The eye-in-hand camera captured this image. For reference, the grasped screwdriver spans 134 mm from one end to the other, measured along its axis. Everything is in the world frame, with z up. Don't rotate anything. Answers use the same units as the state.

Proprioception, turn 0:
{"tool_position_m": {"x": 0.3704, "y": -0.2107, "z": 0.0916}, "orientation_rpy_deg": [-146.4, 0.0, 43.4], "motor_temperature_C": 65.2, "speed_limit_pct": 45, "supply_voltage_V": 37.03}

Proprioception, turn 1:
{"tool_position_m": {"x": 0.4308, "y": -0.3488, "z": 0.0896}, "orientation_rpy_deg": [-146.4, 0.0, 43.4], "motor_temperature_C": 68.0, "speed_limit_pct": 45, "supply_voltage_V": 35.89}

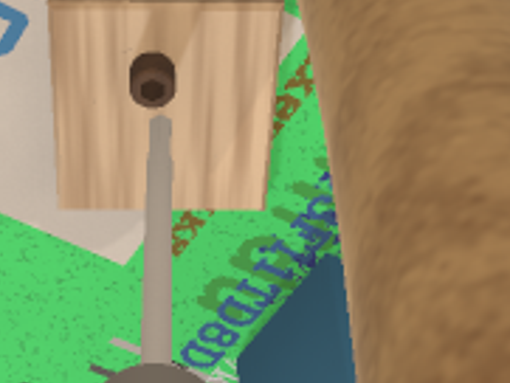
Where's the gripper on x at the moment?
0.4308 m

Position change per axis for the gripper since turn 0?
{"x": 0.0604, "y": -0.1381, "z": -0.0020}

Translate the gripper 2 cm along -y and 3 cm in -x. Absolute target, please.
{"x": 0.4008, "y": -0.3688, "z": 0.0896}

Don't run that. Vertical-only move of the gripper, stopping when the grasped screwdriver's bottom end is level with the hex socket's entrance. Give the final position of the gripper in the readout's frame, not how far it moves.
{"x": 0.4308, "y": -0.3488, "z": 0.0804}
